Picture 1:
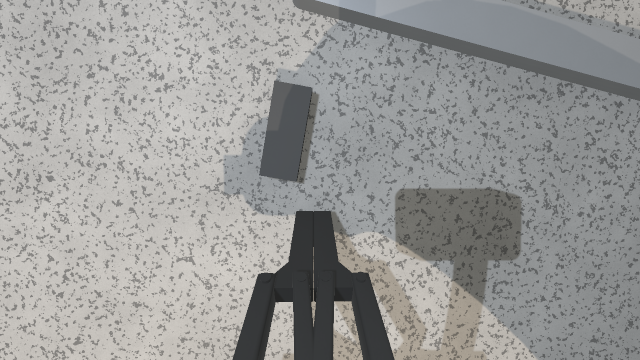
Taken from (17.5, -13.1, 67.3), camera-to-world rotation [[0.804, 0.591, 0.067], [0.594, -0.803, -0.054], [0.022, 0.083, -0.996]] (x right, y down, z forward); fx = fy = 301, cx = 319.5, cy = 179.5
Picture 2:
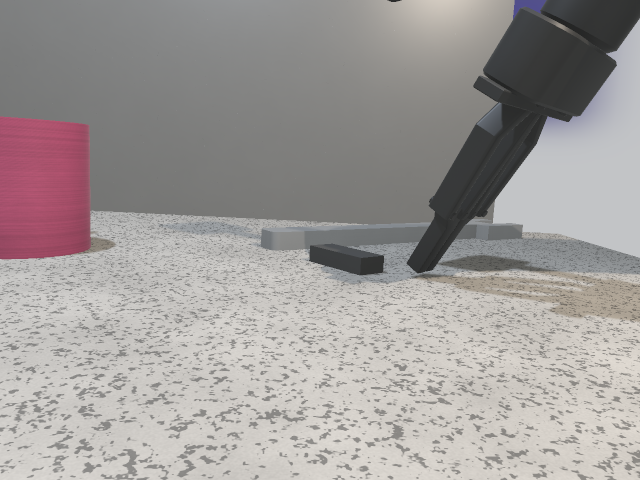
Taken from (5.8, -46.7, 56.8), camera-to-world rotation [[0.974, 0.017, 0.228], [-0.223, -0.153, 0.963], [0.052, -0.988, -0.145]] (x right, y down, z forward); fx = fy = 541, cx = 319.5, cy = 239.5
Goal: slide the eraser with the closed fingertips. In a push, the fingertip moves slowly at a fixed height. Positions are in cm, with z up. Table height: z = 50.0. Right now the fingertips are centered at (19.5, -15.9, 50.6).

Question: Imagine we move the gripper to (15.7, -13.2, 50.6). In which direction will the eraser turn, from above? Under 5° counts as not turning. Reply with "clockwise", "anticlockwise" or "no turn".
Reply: clockwise

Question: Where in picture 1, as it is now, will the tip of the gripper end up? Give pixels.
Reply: (286, 137)
